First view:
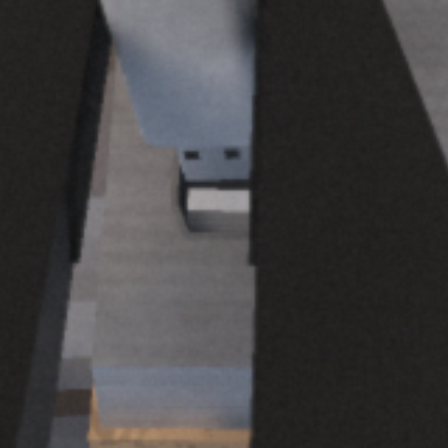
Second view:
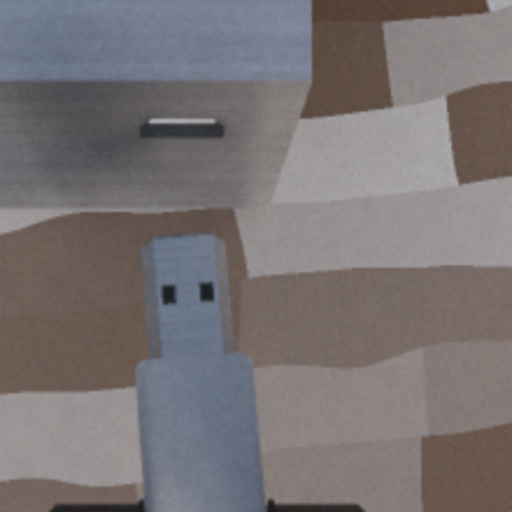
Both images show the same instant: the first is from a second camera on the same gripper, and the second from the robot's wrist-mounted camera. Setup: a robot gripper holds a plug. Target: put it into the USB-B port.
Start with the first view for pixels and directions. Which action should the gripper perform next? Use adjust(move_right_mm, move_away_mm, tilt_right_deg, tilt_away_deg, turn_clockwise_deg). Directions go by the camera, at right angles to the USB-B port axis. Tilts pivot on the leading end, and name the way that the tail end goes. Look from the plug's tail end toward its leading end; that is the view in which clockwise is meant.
adjust(0.1, 0.9, 5, 5, 0)
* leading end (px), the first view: (219, 142)
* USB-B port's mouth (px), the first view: (221, 196)
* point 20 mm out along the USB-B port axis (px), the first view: (218, 85)
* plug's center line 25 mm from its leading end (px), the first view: (190, 13)
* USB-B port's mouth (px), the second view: (182, 128)
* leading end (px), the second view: (182, 244)
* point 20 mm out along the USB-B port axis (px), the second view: (182, 333)
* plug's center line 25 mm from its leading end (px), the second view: (204, 506)
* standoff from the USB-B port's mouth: 12 mm
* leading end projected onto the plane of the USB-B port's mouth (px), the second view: (182, 126)
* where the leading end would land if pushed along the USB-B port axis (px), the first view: (221, 204)
